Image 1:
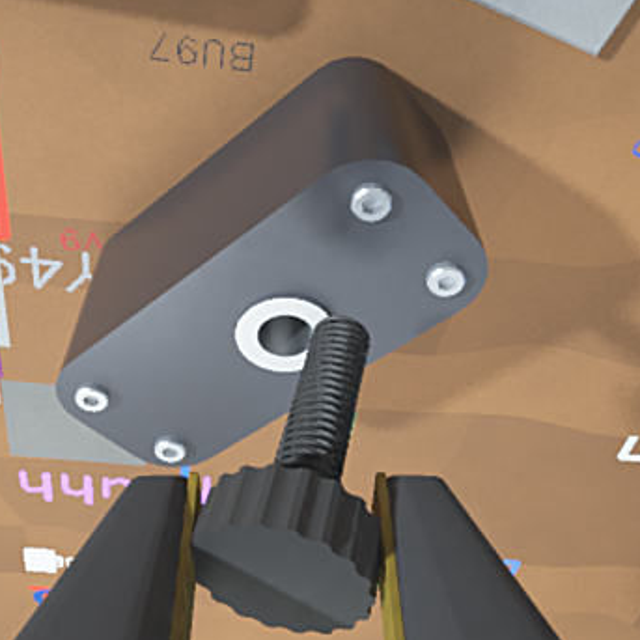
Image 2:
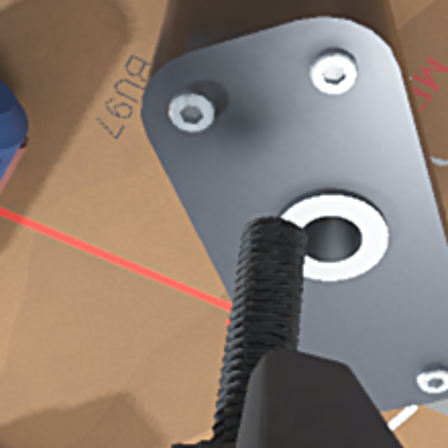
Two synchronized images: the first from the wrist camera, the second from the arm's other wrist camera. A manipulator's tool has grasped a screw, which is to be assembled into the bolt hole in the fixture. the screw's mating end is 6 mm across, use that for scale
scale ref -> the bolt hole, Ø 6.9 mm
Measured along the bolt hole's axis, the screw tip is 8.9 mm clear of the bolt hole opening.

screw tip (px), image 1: (342, 335)
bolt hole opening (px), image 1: (285, 336)
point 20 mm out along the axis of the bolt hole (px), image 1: (285, 479)
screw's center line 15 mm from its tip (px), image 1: (311, 454)
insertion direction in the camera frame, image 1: [0.00, -0.60, 0.80]
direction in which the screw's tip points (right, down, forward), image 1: [0.23, -0.59, 0.77]
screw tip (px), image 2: (275, 234)
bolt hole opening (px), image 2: (330, 239)
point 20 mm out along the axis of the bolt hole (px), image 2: (338, 400)
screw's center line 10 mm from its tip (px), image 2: (262, 334)
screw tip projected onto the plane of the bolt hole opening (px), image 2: (276, 173)
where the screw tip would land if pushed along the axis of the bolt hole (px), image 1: (337, 280)
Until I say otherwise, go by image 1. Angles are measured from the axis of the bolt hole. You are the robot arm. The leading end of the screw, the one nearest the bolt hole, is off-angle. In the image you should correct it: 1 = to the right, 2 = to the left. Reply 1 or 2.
2
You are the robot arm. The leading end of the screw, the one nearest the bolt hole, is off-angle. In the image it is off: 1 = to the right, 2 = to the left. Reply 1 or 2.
1
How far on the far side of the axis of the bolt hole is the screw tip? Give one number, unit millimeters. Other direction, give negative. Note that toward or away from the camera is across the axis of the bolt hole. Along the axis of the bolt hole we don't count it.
-8.2
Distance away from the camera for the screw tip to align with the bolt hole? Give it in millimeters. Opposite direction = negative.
+8.2
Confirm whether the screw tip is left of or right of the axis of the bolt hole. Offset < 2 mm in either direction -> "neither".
right
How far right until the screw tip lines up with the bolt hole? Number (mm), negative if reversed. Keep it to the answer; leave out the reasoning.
-6.2
